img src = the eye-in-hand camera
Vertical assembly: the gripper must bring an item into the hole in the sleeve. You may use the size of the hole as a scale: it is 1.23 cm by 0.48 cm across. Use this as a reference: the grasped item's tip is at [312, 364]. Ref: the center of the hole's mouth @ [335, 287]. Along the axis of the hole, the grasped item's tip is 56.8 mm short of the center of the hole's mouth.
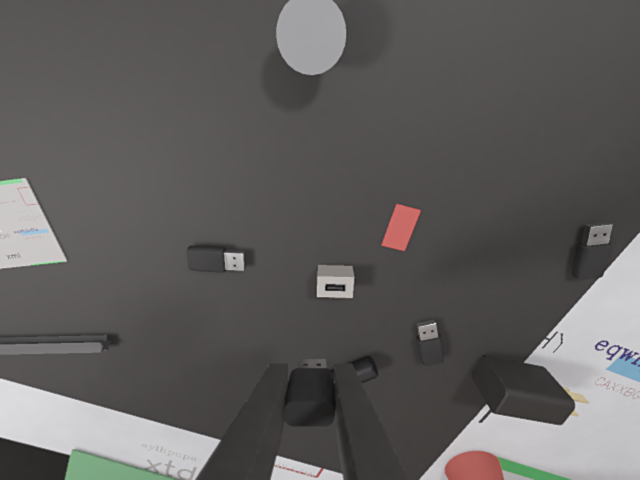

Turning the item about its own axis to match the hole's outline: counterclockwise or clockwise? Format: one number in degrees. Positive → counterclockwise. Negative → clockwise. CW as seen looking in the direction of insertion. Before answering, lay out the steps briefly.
Across its tip, its midline runs from [298, 364] to [326, 364]
Matched to the hole, that would run from [298, 363] to [326, 364]
So it's rolled about 1° counterclockwise
So: -1
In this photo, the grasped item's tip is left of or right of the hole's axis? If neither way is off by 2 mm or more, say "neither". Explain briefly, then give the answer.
Tip at [312, 364], hole at [335, 287]
Gap along the axis ≈ 56.8 mm
Pushed straight in, it lands at [316, 290]
Its miss has a component of 18.5 px left
Scale that way ≈ 1.65 px/mm
Offset = 18.5 / 1.65 = 11.2 mm
So: Left
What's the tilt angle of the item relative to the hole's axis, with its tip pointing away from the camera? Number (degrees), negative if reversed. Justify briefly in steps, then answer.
If it were straight, the item would be seen about 46° from end-on
It's seen about 24° from end-on
Its rear end leans 46 - 24 = 22° closer to the camera, so its tip points farther from the camera
So: +22
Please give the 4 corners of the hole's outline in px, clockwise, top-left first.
[325, 283], [345, 284], [345, 291], [325, 290]
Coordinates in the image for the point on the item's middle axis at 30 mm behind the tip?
[309, 406]
